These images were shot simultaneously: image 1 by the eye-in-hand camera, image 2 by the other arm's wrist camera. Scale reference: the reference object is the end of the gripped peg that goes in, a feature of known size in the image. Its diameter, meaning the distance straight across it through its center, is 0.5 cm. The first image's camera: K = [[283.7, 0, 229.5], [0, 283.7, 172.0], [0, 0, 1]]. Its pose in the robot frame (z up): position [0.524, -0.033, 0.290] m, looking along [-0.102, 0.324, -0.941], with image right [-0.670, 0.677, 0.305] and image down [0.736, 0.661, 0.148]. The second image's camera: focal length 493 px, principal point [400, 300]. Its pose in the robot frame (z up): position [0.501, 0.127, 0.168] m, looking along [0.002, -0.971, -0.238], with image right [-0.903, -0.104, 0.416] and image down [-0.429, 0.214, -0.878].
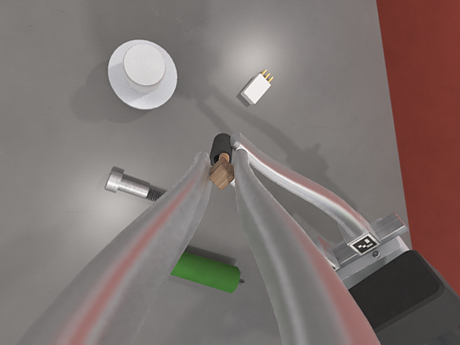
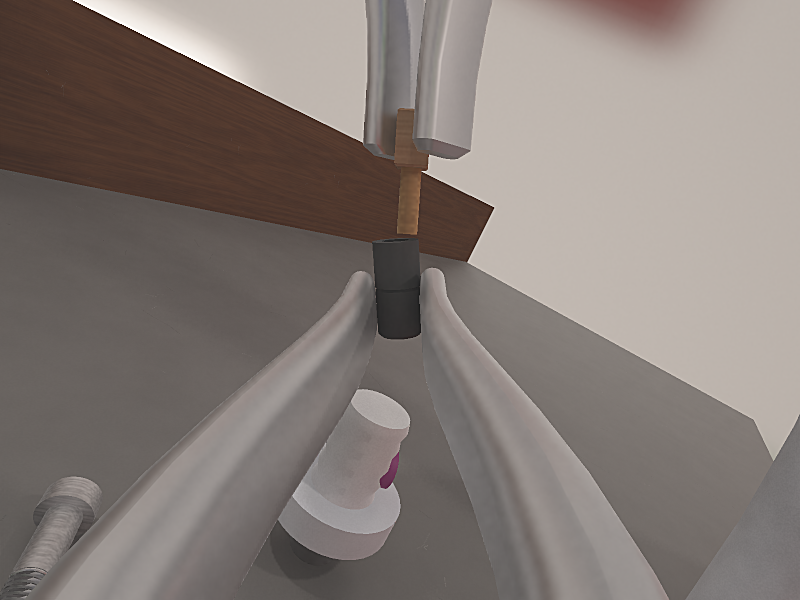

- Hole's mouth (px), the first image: [220, 159]
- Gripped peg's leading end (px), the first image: [224, 157]
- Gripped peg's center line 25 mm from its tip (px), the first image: [221, 175]
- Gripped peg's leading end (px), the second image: [406, 233]
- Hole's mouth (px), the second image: [395, 240]
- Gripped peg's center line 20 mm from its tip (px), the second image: [412, 150]
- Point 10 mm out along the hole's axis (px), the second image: [392, 199]
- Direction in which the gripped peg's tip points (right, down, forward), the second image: [-0.07, 0.99, 0.13]
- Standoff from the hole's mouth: 1 mm
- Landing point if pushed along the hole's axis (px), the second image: [407, 239]
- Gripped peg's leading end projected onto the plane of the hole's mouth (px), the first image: [224, 156]
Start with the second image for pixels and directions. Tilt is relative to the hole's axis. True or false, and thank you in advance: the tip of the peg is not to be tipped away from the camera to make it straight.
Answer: False
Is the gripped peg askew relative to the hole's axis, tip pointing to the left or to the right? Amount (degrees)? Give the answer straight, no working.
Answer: Left, 7°
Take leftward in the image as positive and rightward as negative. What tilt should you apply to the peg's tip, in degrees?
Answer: -7°
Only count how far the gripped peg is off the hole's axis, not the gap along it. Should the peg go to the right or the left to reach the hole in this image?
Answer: The left
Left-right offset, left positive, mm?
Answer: -3 mm
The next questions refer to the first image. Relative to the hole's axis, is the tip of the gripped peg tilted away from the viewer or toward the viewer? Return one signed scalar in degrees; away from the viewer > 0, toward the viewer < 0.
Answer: 8
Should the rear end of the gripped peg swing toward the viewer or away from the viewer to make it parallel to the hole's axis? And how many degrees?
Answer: Away, 8°
